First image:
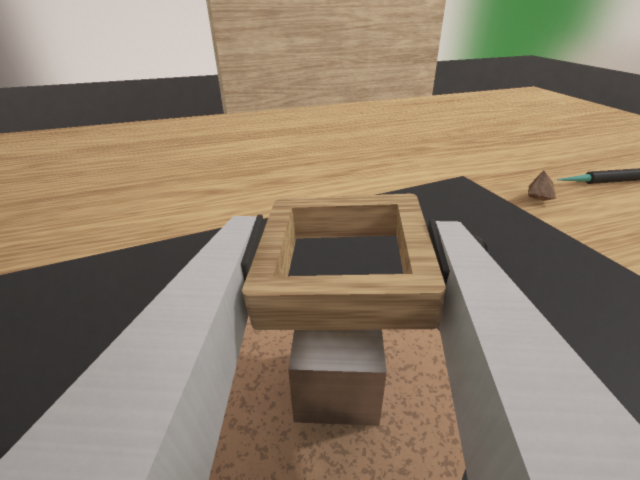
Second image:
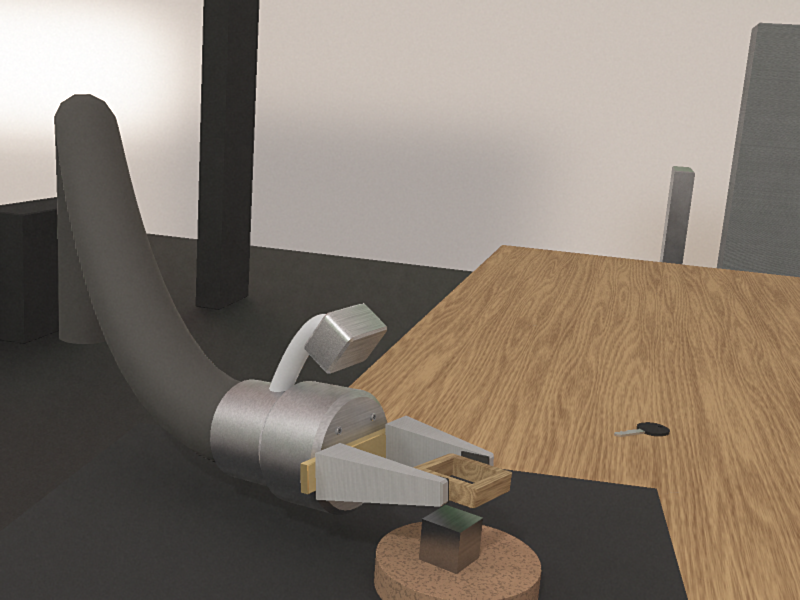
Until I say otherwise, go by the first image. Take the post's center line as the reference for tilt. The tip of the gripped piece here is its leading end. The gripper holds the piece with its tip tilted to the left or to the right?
The tip is tilted to the right.
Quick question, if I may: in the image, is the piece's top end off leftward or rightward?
It is off 4° leftward.
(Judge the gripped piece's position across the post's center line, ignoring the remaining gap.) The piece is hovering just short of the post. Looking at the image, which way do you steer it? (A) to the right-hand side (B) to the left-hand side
B
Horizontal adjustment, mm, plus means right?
-2 mm
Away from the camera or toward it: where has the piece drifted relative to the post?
Away from it
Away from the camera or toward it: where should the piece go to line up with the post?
Toward it
